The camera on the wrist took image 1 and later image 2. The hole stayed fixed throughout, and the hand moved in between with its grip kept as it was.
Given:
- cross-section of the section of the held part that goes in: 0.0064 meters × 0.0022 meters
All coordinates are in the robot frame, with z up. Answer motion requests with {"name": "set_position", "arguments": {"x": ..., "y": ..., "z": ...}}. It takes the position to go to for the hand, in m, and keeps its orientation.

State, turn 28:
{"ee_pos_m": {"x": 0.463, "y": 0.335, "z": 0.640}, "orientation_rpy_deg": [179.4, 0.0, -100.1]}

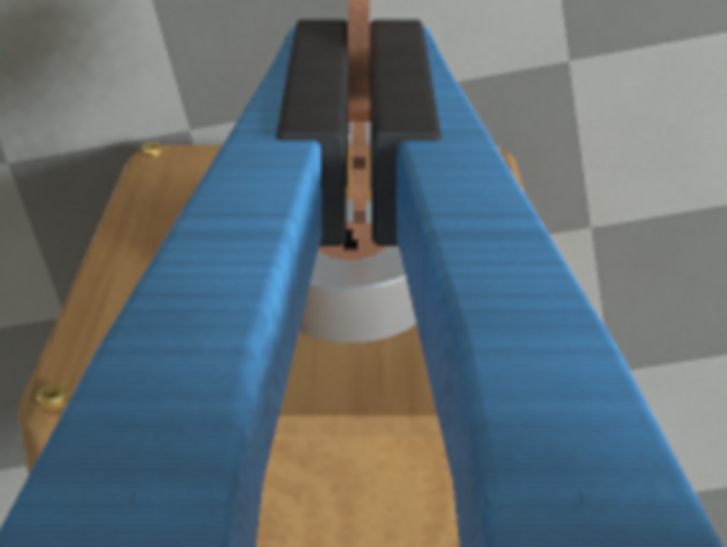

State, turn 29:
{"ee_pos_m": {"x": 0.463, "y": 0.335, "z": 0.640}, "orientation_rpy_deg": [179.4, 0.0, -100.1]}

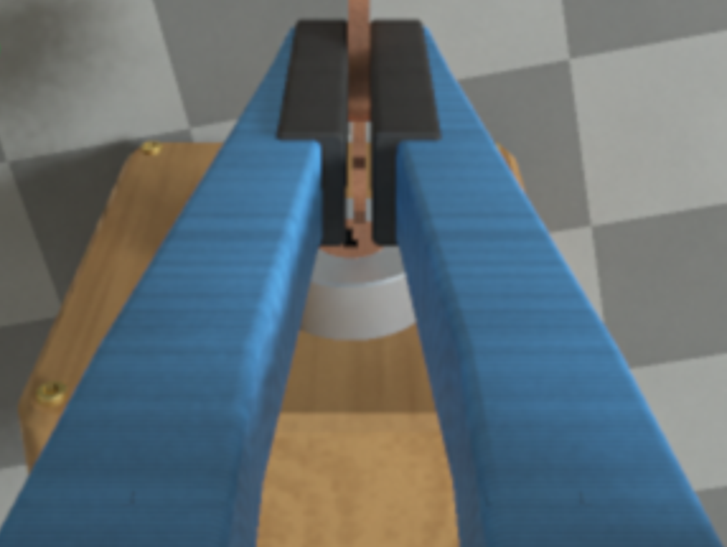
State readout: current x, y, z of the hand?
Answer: {"x": 0.463, "y": 0.335, "z": 0.640}
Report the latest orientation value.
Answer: [179.4, 0.0, -100.1]
